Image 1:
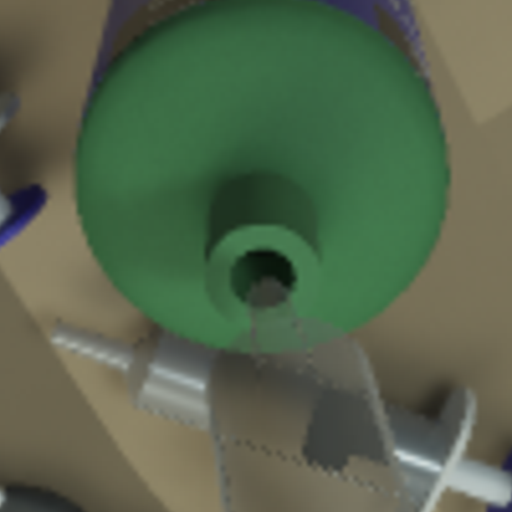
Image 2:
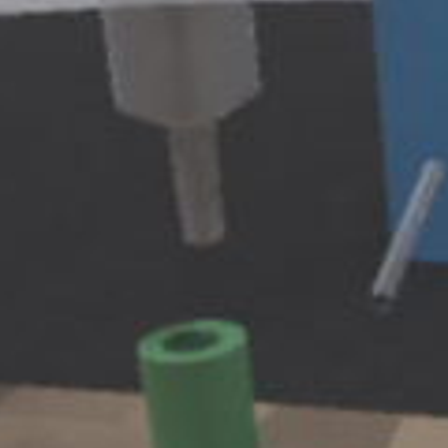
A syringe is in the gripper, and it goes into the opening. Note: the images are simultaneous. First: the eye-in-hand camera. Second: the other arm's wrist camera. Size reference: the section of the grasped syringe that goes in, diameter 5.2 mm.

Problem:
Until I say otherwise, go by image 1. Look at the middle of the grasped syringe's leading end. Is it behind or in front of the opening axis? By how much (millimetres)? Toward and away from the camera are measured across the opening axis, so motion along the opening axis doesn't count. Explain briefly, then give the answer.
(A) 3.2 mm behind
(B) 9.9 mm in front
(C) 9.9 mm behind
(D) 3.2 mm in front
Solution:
Image 1: leading end at (268, 298), opening at (262, 278)
Image 2: leading end at (204, 235), opening at (191, 341)
Let g be the gap along the axis, d the offset away from image 1's camera, and s the offset to the right in image 1
s ≈ 0.6 mm
In image 1 it looks 1.9 mm out along the axis: 0.42 g + 0.91 d = 1.9
In image 2 it looks 11.1 mm out along the axis: 0.93 g - 0.2 d - 0.3 s = 11.1
Solving: g = 11.4 mm, d = -3.2 mm
Final answer: D
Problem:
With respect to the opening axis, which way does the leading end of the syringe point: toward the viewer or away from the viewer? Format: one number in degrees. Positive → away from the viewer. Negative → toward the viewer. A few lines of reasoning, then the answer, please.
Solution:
If it were straight, the syringe would be seen about 25° from end-on
It's seen about 30° from end-on
Its tail end leans 30 - 25 = 5° away from the viewer, so its leading end points toward the viewer
Final answer: -5
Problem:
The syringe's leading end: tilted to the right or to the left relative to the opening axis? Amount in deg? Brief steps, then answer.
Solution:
Leading end at (268, 298)
30 mm back along its center line: (309, 477)
If it were straight, that would be at (270, 456)
The difference has a component of 38.3 px to the right
At about 12.22 px/mm, that's 38.3 / 12.22 = 3.1 mm
Its tail end leans asin(3.1 / 30) = 6° that way, so its leading end points to the left
Final answer: left, 6 degrees
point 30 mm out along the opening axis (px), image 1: (263, 421)
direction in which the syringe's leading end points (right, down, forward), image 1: [-0.13, -0.53, 0.84]
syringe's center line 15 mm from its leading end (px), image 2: (188, 106)
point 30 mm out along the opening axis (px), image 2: (156, 74)
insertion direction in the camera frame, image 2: [0.08, 0.87, 0.49]
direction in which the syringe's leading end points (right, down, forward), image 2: [0.06, 0.80, 0.59]
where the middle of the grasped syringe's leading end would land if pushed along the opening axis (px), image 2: (217, 333)
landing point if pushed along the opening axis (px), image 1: (268, 250)
